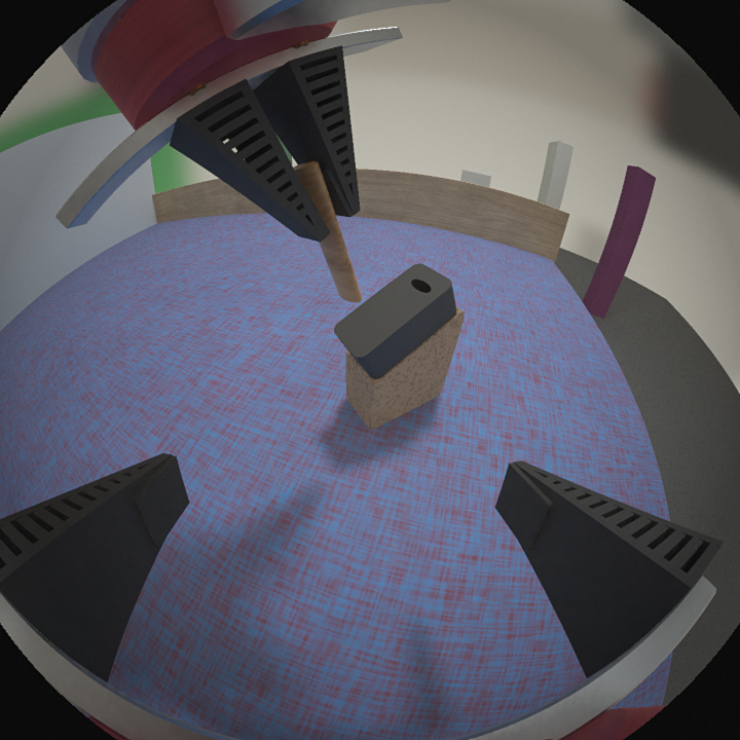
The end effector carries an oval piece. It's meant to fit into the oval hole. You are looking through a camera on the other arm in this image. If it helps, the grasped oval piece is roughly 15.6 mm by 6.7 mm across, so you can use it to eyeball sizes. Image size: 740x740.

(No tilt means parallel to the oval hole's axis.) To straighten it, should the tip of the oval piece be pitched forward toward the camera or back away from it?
The tip should be pitched back away from the camera.
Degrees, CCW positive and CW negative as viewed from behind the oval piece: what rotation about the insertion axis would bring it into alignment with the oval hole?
-10°
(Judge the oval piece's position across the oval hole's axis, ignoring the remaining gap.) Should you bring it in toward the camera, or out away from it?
Out away from it
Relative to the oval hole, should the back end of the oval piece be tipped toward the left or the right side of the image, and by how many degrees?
Toward the left side, 9 degrees
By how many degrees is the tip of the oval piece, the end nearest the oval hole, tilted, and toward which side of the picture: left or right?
9° to the left
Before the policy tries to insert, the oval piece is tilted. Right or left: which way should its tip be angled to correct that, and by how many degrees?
Right, 9 degrees
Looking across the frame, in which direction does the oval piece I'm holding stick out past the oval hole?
To the left.
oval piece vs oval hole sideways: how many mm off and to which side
34.8 mm, left
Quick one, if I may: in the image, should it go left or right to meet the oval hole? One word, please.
right
